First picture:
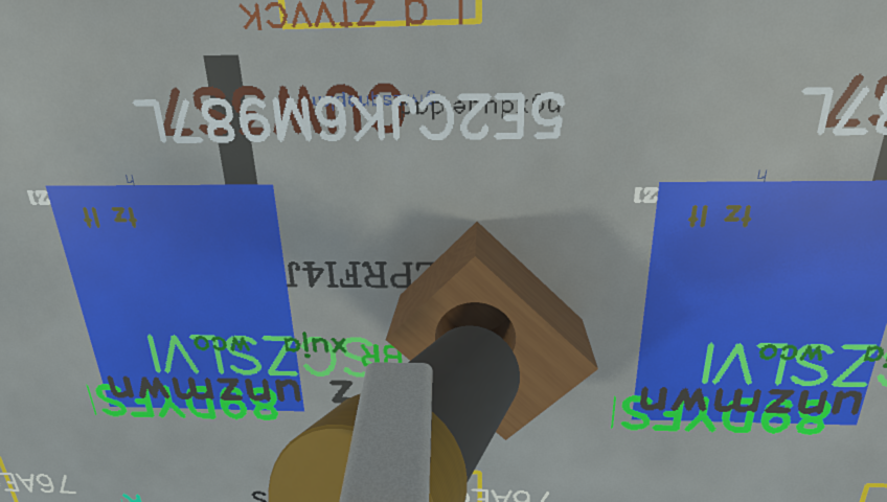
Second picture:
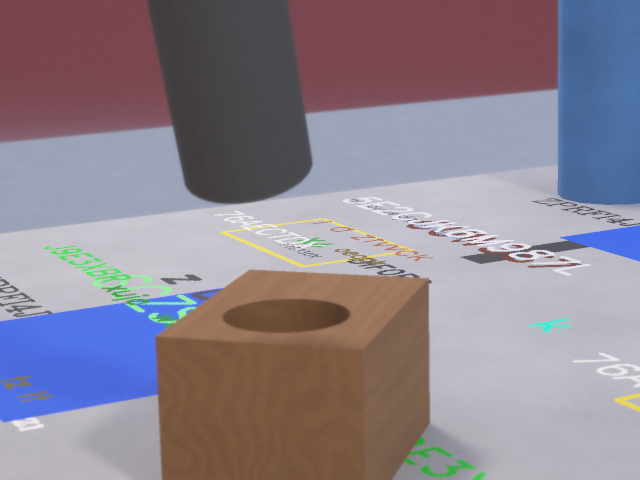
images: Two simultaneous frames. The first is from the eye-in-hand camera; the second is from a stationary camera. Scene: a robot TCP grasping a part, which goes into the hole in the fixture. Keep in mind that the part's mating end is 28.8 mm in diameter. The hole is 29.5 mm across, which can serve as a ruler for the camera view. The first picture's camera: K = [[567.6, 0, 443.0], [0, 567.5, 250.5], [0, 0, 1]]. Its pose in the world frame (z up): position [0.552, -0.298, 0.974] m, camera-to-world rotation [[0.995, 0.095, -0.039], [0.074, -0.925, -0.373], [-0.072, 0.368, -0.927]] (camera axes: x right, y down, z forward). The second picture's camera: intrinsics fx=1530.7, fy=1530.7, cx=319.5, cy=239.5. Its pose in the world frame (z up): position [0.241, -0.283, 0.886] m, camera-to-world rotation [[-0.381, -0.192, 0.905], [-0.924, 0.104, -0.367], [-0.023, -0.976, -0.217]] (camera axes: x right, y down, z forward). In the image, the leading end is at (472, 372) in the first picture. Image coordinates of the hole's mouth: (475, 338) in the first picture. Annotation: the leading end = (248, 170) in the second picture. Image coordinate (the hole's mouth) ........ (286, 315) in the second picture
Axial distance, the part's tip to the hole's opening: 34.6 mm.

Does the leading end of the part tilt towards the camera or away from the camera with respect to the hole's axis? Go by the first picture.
Away

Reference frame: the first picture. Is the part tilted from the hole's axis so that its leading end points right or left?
Right

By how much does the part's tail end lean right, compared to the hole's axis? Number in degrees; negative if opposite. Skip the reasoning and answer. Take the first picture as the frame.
-15

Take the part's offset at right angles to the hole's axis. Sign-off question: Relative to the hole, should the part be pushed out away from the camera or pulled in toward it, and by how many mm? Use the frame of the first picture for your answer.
Out away from the camera, 8.5 mm

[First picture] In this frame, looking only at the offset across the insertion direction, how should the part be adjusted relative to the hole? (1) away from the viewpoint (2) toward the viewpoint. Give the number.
1
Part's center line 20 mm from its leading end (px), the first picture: (452, 395)
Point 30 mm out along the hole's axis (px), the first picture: (473, 387)
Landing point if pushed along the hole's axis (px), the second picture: (253, 320)
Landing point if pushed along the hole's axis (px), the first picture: (475, 317)
